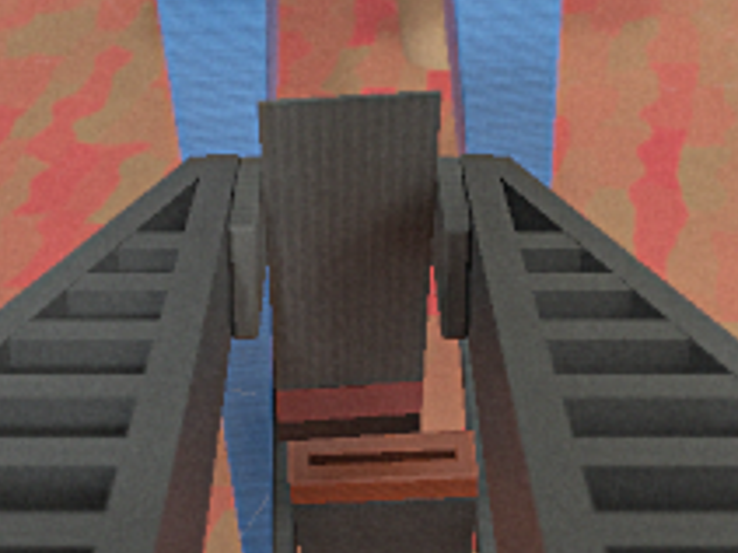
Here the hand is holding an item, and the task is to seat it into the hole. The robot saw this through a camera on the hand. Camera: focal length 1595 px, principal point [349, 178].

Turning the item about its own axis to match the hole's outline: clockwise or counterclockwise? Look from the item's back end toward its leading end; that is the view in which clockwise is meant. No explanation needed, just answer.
Clockwise
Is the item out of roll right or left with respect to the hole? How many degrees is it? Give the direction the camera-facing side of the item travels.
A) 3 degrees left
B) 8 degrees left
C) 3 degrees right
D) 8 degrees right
C
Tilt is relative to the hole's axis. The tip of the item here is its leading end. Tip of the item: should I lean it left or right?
Right.
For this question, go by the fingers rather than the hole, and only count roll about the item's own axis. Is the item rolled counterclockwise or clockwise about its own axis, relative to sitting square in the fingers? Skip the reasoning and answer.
Counterclockwise
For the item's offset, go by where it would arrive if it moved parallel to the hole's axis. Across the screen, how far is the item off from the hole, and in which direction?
3 mm to the left
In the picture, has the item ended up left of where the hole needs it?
Yes
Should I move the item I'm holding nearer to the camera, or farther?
I should move it nearer.
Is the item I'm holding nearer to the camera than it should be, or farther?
It's farther than it should be.
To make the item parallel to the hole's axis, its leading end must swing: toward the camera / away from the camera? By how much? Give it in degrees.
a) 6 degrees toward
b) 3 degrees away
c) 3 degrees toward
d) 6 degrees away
b
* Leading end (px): [349, 434]
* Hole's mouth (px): [382, 455]
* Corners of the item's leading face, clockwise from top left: [278, 436], [420, 426], [420, 432], [278, 442]
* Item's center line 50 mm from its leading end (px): [349, 125]
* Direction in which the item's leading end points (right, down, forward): [0.00, 0.65, 0.76]
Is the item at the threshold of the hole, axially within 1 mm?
No
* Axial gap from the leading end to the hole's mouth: 3 mm
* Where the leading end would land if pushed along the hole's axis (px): [350, 447]
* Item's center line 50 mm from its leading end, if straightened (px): [328, 150]
